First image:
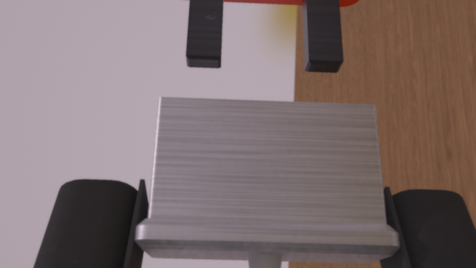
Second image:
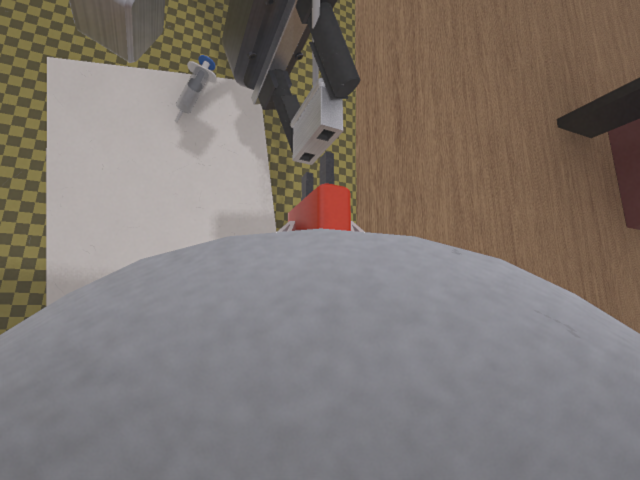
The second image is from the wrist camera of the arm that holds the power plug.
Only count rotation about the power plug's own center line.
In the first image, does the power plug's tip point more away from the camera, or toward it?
toward

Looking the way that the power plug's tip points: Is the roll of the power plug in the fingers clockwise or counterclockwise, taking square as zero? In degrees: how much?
25.4 deg clockwise

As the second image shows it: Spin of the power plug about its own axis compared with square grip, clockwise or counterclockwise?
clockwise

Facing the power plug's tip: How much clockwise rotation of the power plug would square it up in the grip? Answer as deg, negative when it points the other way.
25.4
